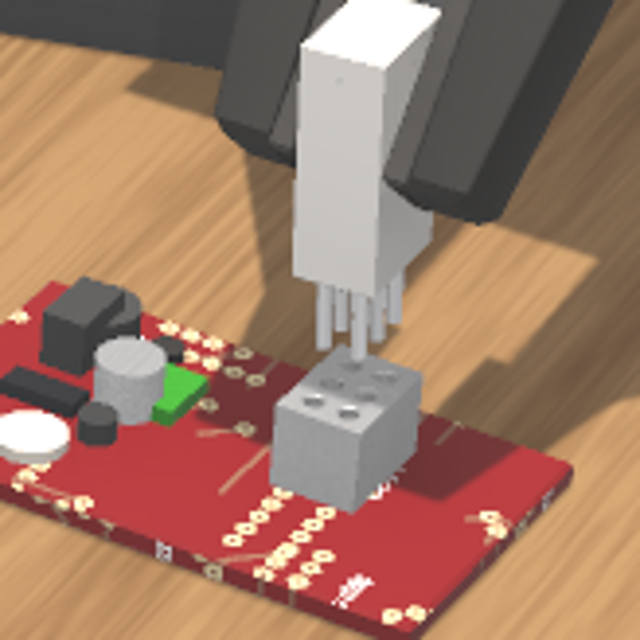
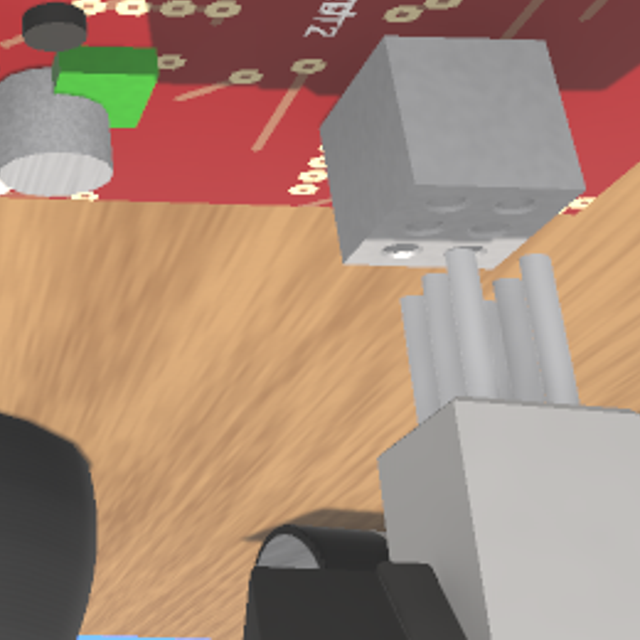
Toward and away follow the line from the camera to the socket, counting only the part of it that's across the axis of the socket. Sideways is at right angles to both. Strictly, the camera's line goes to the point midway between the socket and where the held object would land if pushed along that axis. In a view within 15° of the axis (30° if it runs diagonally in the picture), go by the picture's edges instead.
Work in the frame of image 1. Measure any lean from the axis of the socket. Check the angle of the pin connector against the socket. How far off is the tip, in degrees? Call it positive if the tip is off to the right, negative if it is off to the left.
+3°

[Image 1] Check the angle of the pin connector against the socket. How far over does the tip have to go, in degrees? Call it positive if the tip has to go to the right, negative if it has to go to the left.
-3°

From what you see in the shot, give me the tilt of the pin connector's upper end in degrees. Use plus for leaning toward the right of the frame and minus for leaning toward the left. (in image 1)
-3°

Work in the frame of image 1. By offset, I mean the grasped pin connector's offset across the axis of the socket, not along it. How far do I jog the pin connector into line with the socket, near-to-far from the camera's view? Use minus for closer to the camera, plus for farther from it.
-3.2 mm
